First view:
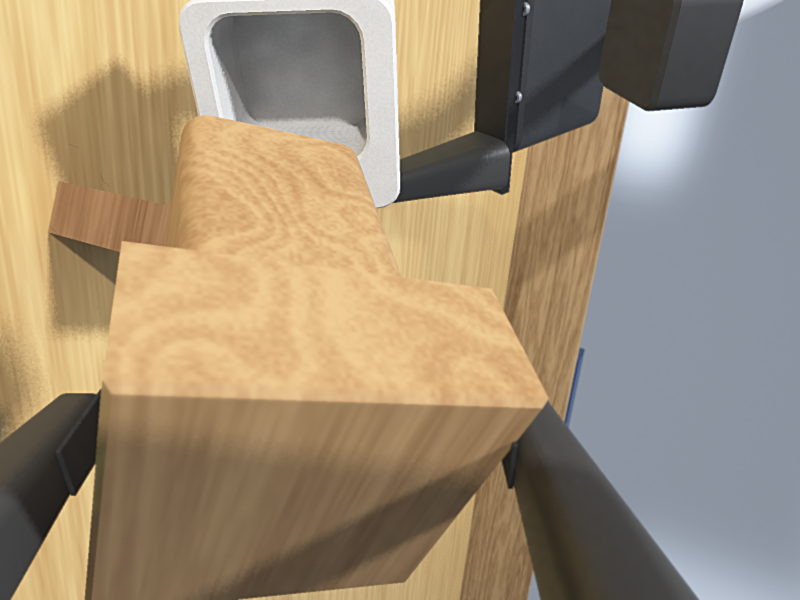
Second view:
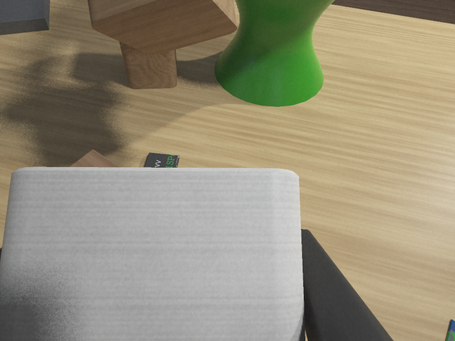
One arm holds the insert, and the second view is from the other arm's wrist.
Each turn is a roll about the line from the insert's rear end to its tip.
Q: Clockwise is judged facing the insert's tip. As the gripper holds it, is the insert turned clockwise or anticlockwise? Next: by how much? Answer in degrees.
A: 21 degrees anticlockwise

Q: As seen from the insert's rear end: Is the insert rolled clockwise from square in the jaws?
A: Yes

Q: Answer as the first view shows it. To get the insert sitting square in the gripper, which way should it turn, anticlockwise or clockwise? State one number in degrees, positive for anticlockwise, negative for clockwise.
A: 21
